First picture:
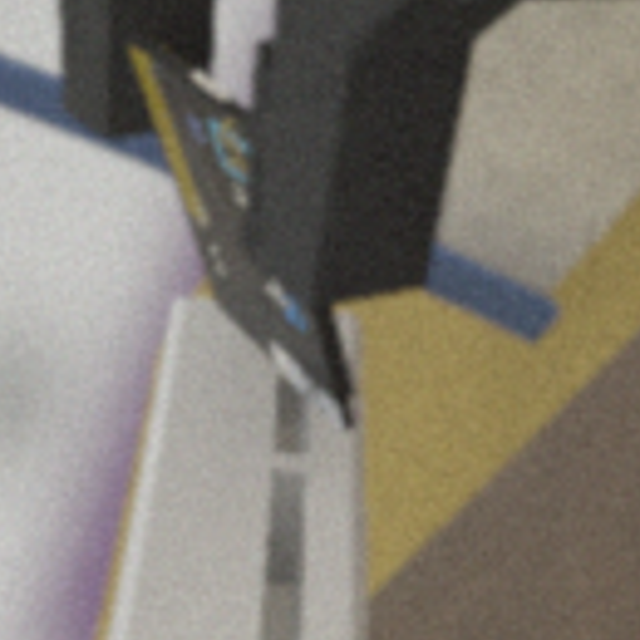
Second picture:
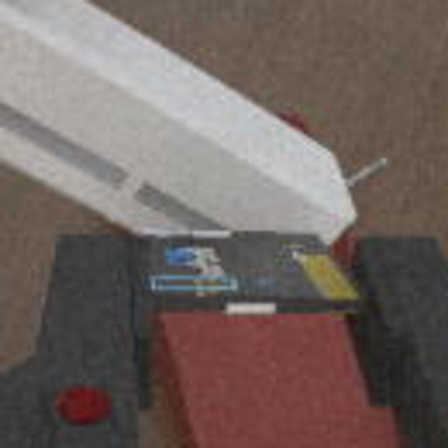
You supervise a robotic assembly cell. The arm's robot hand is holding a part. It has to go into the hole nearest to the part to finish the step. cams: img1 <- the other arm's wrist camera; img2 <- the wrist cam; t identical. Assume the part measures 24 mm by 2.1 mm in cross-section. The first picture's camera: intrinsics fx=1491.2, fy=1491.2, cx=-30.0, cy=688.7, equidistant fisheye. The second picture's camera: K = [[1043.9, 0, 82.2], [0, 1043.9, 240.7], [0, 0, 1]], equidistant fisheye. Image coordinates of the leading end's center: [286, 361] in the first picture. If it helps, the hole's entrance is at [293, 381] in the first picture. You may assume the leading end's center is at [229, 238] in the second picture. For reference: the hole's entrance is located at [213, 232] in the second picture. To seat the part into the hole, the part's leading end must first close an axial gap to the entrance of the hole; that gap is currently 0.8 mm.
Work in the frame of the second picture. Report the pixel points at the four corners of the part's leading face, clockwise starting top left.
[143, 229], [315, 232], [314, 246], [143, 244]
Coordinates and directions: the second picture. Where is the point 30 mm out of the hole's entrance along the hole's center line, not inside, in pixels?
[238, 376]
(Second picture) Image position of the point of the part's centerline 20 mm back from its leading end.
[247, 275]
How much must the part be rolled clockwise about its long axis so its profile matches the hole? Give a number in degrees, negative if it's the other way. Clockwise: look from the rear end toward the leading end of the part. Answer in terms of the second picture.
+32
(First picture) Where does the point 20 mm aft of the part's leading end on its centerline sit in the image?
[236, 197]
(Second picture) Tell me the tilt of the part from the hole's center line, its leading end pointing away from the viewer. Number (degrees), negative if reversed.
+21
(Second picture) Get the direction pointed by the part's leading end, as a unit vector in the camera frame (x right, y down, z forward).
[0.03, -0.23, 0.97]
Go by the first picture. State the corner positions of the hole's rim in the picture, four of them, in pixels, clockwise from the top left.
[280, 316], [312, 320], [308, 456], [272, 452]
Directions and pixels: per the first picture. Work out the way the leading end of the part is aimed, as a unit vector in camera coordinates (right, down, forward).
[0.36, 0.56, 0.75]
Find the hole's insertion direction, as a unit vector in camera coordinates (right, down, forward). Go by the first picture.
[0.03, 0.73, 0.68]
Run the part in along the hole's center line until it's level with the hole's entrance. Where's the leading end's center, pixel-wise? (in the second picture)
[229, 234]
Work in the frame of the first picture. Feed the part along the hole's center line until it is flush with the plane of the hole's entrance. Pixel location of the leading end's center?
[285, 369]
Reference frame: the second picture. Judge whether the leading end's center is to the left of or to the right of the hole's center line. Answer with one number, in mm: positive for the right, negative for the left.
+2.1
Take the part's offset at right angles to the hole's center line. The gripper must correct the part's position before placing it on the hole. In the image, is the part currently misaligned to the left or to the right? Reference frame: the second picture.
To the right
